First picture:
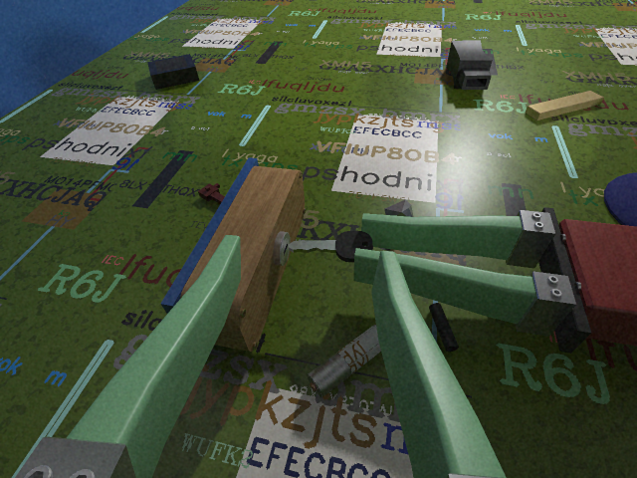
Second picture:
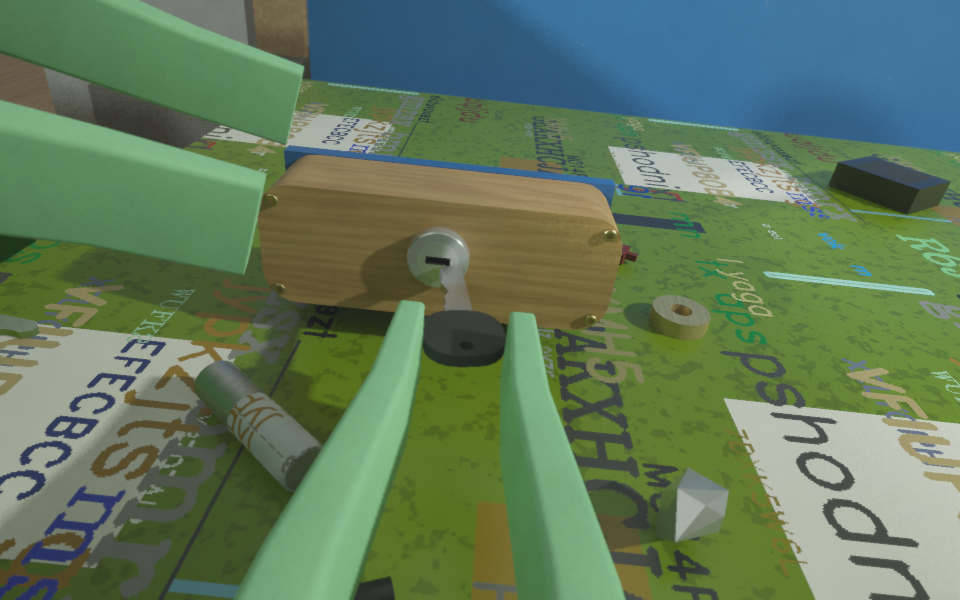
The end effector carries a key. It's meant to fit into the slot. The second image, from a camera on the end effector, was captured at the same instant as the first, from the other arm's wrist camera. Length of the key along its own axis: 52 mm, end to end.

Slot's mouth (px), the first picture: [285, 249]
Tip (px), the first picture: [289, 247]
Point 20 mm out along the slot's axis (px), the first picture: [317, 253]
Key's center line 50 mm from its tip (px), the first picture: [370, 245]
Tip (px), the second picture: [448, 269]
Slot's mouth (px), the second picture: [437, 261]
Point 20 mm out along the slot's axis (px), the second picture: [431, 291]
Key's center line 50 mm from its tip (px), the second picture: [467, 357]
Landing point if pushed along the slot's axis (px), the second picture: [448, 268]
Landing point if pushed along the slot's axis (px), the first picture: [287, 247]
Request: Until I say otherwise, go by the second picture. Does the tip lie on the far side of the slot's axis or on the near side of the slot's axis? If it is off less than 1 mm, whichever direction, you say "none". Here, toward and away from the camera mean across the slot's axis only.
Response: Far side
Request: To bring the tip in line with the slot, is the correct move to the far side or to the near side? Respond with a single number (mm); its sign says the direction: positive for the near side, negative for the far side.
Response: 1.9
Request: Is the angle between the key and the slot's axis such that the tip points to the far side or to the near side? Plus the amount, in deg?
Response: Far side, 2 degrees
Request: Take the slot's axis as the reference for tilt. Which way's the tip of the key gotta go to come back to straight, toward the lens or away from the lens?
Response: Toward
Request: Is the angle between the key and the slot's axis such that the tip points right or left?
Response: Left
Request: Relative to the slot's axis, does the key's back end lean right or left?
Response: Right
